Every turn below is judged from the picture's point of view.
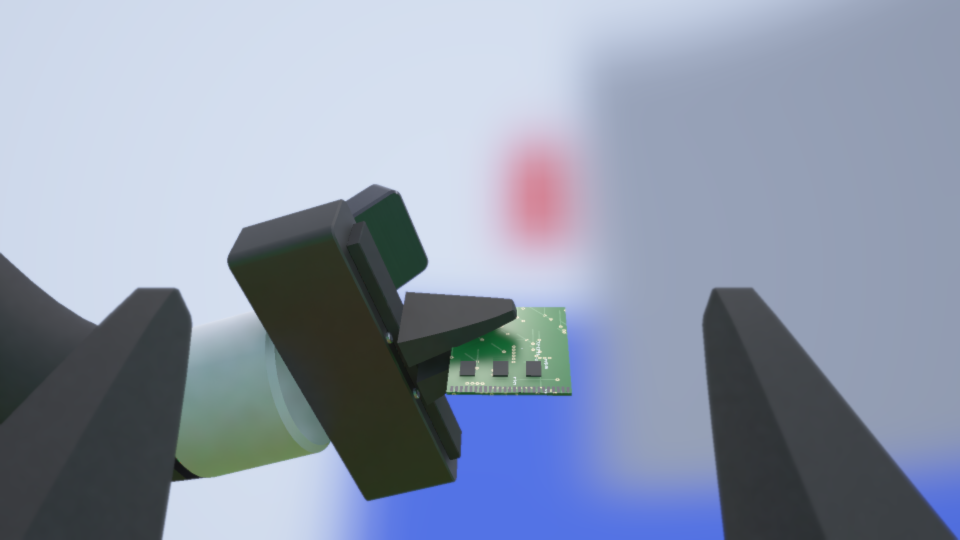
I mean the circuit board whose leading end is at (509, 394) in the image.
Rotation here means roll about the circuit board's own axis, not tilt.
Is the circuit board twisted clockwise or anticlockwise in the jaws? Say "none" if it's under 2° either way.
clockwise
